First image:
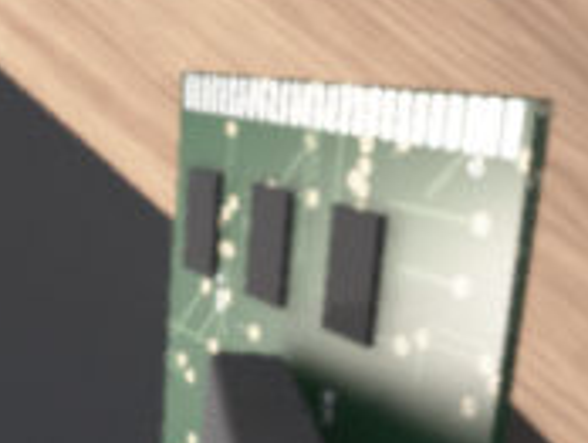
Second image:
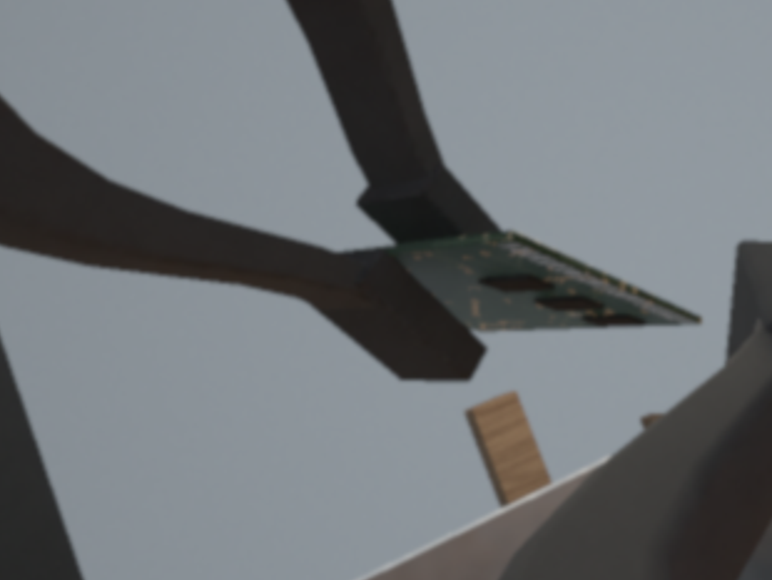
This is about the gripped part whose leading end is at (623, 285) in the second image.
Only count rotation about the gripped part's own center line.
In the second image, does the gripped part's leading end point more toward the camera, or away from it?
Toward
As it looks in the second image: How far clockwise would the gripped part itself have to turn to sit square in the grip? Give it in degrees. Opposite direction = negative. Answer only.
24
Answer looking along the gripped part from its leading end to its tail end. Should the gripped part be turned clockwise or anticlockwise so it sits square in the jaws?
Clockwise
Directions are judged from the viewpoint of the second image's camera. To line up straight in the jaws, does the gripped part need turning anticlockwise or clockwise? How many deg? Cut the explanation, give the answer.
24° clockwise
